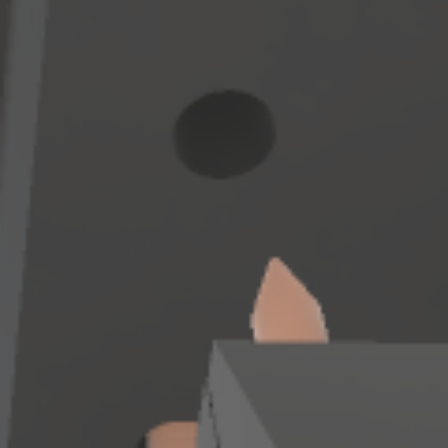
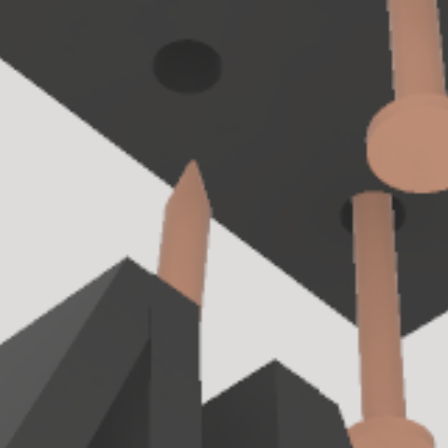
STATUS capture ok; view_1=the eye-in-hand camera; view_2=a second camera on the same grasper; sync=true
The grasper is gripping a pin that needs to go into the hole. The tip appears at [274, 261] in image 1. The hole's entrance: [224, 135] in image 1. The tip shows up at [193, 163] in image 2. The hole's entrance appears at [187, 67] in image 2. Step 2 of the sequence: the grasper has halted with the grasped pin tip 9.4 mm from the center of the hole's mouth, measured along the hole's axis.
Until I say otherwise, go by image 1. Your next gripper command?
Swing the pin's tail end 3° to the far side, pivoting on its tip. Move the pin 0.8 mm left. Then guide it straight in.
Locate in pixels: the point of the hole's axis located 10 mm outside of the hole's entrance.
[256, 270]
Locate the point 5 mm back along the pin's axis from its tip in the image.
[289, 332]
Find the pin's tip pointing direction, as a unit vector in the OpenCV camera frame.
[0.00, -0.56, 0.83]
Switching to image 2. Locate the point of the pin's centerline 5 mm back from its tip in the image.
[186, 222]
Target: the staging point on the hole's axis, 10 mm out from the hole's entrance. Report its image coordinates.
[183, 177]
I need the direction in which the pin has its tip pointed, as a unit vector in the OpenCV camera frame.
[0.05, -0.69, 0.73]
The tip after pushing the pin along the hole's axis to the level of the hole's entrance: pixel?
[196, 60]
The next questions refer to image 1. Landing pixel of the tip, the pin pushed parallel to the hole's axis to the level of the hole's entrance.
[243, 135]
